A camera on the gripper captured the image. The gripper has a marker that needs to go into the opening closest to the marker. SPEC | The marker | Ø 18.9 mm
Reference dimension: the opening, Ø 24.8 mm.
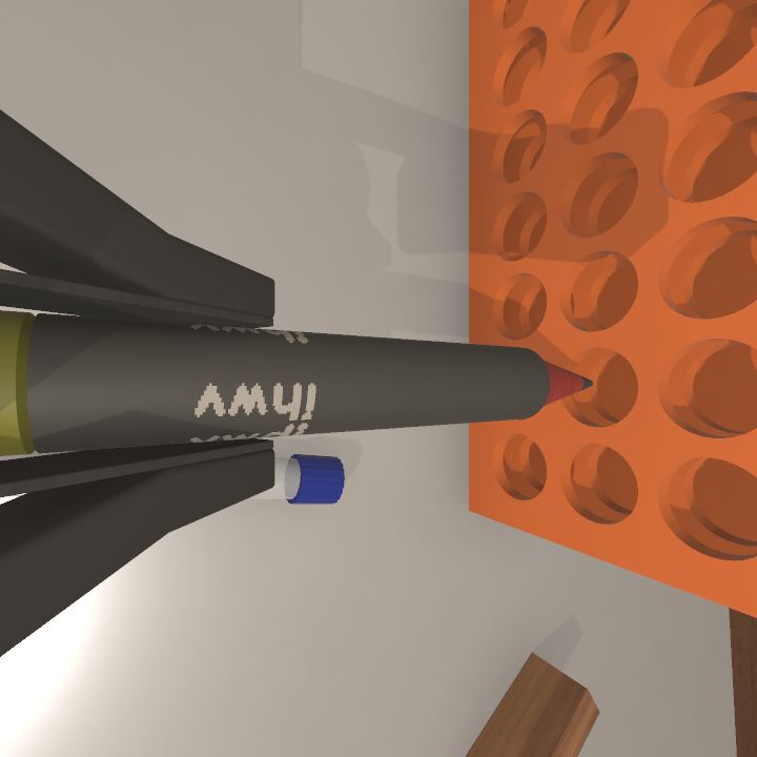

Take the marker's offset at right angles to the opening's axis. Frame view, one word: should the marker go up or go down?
down

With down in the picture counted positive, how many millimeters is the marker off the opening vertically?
-1 mm

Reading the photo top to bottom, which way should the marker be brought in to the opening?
Toward the bottom
